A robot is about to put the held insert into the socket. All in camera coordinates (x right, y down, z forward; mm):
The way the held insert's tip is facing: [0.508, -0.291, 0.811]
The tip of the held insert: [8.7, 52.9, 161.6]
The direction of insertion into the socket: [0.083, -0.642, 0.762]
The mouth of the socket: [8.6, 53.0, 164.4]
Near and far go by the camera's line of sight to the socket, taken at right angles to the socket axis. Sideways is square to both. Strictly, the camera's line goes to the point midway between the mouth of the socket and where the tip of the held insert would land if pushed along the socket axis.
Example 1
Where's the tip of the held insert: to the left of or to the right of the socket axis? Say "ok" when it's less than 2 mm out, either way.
ok
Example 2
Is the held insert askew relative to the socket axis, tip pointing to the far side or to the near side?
Far side
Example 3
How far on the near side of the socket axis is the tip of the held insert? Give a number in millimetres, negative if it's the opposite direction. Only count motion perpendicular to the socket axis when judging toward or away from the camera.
1.8
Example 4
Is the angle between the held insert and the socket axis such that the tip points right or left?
Right
